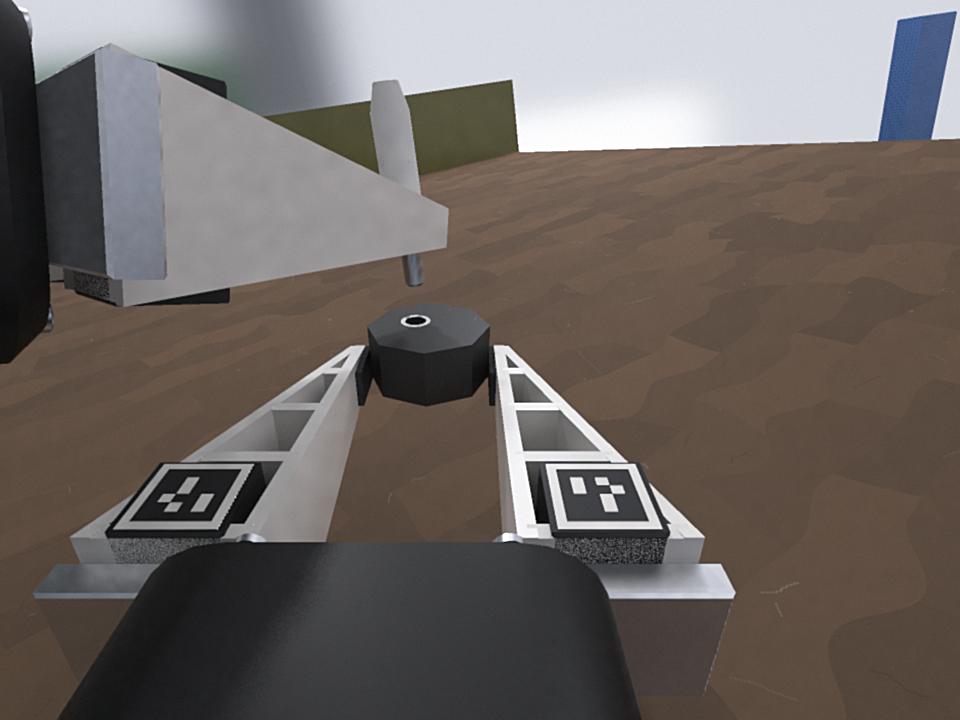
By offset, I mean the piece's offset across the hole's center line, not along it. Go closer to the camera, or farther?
Closer.
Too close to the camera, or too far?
Too far.
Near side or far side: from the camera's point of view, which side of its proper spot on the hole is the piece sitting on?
Far side
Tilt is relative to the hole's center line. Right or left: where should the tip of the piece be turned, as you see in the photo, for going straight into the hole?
left
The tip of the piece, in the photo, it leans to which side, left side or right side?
right
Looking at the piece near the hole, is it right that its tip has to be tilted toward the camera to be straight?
No
